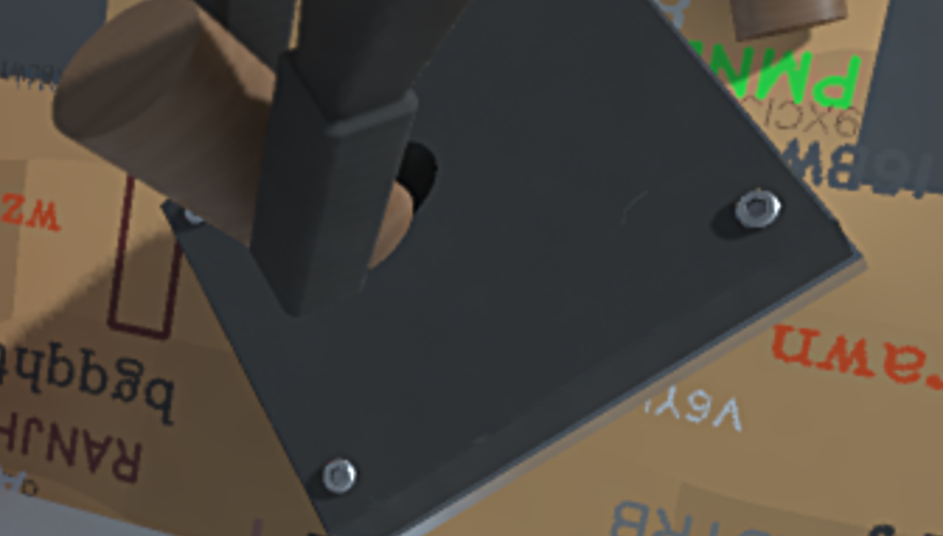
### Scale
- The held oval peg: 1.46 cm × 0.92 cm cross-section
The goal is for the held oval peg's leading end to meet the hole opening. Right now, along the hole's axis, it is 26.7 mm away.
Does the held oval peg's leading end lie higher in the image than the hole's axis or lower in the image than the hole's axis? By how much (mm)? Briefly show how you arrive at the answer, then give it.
Leading end at (352, 234), hole at (380, 191)
Gap along the axis ≈ 26.7 mm
Pushed straight in, it lands at (442, 288)
Its miss has a component of 107.2 px toward the bottom of the picture
Scale that way ≈ 7.48 px/mm
Offset = 107.2 / 7.48 = 14.3 mm
Final answer: Lower, 14.3 mm
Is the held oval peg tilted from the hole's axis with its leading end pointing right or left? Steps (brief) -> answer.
Leading end at (352, 234)
30 mm back along its center line: (224, 140)
If it were straight, that would be at (211, 150)
The difference has a component of 12.9 px right
At about 10.07 px/mm, that's 12.9 / 10.07 = 1.3 mm
Its back end leans asin(1.3 / 30) = 2° that way, so its leading end points left
Final answer: Left
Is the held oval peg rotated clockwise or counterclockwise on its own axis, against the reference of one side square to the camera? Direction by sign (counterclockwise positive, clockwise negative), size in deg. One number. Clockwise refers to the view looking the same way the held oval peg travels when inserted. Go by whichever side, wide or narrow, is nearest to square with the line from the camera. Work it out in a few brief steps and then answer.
Across its leading end, its midline runs from (299, 273) to (408, 194)
Square to the camera, that would run from (312, 288) to (394, 180)
So it's rolled about 19° clockwise
Final answer: -19
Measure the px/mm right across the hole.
7.3
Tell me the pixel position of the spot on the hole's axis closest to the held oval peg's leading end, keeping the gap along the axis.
(286, 126)
